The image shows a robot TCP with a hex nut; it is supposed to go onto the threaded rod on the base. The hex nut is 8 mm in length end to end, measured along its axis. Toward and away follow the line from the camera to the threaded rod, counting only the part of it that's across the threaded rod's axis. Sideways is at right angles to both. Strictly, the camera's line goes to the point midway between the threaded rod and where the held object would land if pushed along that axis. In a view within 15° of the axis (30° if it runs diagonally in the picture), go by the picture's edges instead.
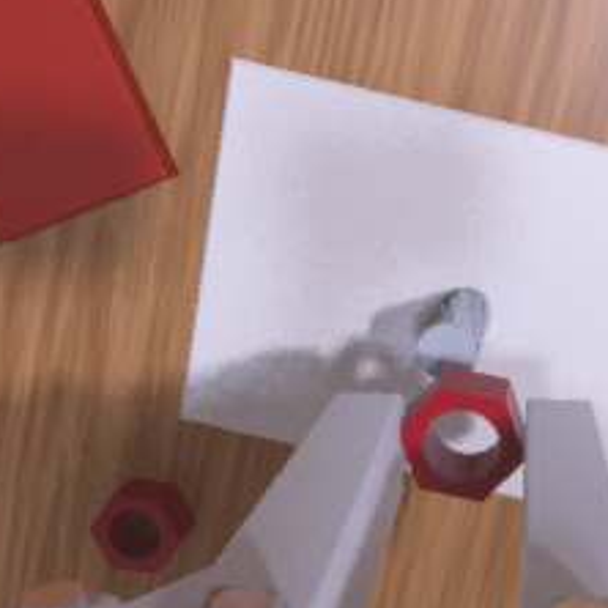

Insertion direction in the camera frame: [0.06, -0.23, 0.97]
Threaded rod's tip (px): (445, 352)
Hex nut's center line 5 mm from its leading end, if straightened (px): (463, 433)
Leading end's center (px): (468, 420)
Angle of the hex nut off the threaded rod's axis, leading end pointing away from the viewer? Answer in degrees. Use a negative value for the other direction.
-2.2
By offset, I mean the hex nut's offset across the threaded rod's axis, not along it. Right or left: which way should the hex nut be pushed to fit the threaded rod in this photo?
It should be pushed to the left.
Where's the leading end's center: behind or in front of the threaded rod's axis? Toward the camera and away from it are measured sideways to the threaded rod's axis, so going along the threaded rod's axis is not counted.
Behind
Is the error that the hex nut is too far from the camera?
Yes
